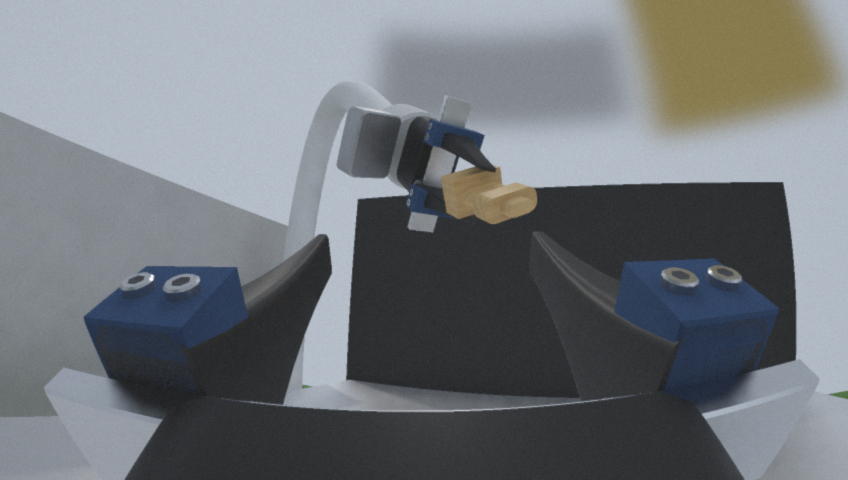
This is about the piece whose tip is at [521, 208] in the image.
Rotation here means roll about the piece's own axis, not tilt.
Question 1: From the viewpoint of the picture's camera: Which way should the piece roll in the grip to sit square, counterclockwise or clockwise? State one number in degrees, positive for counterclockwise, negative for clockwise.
-25
